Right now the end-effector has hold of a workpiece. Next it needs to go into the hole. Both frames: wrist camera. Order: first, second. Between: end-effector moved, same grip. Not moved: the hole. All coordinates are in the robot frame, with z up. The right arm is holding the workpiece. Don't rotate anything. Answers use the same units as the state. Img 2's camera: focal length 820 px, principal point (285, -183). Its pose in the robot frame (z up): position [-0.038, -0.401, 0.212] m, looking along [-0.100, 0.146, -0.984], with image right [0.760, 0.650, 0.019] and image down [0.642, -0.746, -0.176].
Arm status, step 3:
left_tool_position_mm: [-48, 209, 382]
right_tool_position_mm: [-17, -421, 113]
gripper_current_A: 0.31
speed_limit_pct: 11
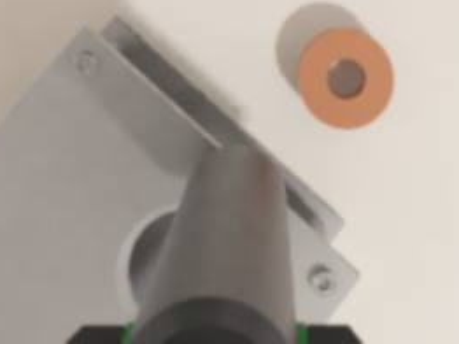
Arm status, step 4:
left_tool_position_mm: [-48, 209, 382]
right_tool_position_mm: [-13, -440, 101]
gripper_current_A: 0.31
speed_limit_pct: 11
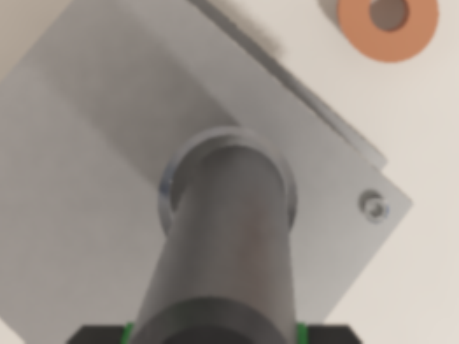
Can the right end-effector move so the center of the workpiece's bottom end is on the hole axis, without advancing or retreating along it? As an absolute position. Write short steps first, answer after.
Now at [-13, -440, 101]
Move by [-1, -2, 0]
x: -13 - 1 = -14
y: -440 - 2 = -442
z: 101 + 0 = 101
Answer: [-14, -442, 101]
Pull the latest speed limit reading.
11%
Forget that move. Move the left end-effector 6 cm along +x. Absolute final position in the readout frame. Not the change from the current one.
[12, 209, 382]
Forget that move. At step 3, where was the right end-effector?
[-17, -421, 113]
